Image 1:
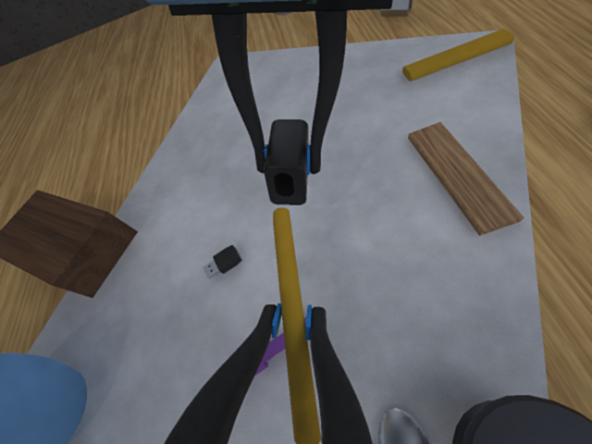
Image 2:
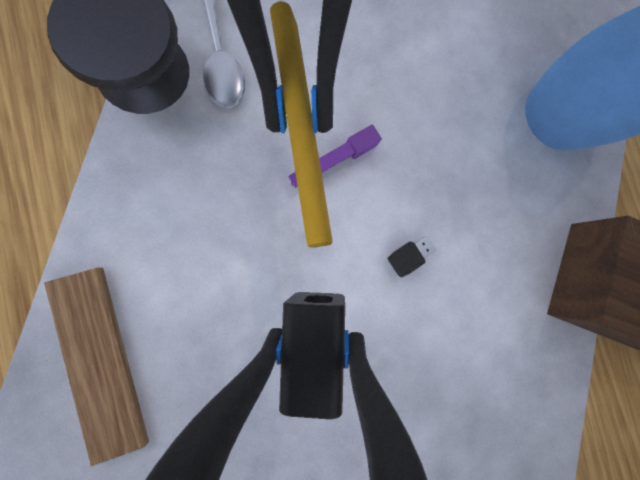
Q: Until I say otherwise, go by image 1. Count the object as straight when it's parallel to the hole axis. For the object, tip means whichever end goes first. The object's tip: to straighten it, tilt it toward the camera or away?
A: Toward, by 2°.
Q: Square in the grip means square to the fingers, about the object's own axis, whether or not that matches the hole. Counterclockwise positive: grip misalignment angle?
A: -7°
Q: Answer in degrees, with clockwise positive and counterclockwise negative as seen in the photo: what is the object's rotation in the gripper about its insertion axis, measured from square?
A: +7°
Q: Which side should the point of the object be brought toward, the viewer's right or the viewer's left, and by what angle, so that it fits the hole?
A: The viewer's right, 11°
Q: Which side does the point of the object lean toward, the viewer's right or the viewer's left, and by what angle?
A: The viewer's left, 11°
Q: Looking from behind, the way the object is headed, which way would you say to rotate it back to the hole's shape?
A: Counterclockwise.
